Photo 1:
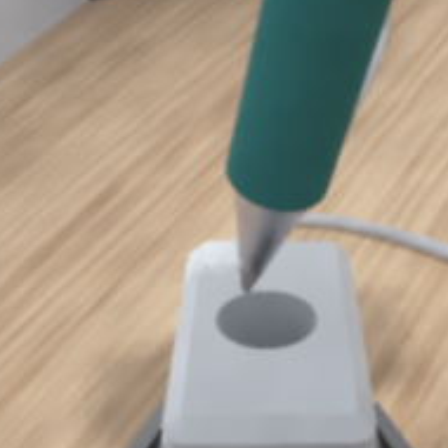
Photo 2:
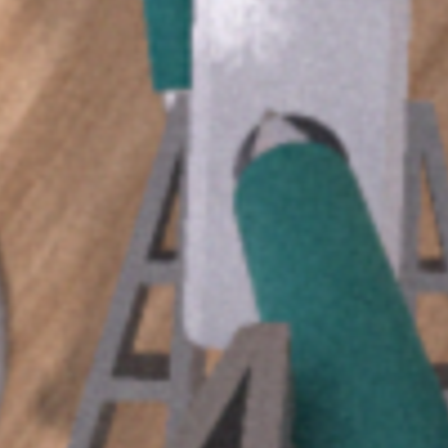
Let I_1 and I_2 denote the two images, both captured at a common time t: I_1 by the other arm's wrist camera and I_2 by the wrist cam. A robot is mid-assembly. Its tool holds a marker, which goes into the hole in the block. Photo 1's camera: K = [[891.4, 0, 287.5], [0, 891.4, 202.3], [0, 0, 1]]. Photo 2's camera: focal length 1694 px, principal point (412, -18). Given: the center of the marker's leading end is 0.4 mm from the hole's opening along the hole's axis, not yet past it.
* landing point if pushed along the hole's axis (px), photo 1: (245, 290)
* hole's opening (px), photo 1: (266, 318)
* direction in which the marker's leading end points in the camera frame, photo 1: [-0.21, 0.71, 0.68]
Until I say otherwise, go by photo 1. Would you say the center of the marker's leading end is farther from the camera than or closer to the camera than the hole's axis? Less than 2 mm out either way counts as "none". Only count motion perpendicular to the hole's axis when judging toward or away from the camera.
farther
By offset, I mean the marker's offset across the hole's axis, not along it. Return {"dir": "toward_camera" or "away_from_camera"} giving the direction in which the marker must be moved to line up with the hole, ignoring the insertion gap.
{"dir": "toward_camera"}
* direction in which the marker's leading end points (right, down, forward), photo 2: [-0.21, -0.33, 0.92]
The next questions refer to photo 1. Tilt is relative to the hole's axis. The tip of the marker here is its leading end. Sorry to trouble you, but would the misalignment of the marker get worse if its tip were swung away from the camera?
Yes
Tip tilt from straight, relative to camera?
17° away from the camera.
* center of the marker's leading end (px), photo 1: (245, 288)
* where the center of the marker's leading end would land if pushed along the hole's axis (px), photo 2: (269, 113)
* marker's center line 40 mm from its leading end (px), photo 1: (311, 52)
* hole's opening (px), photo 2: (292, 172)
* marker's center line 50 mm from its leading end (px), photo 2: (342, 343)
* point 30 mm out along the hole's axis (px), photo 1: (266, 106)
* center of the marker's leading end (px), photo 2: (268, 113)
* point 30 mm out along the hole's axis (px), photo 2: (277, 221)
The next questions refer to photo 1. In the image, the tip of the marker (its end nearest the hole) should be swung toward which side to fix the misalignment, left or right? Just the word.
right
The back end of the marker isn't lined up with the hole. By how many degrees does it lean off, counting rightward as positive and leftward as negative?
+11°
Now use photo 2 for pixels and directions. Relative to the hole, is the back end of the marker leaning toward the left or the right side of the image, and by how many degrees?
Toward the right side, 11 degrees
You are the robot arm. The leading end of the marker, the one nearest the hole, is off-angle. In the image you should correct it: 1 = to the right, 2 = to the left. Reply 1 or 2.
1
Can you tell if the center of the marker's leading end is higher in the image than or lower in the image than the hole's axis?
higher
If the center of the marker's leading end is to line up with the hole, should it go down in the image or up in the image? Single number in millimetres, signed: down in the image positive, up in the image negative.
7
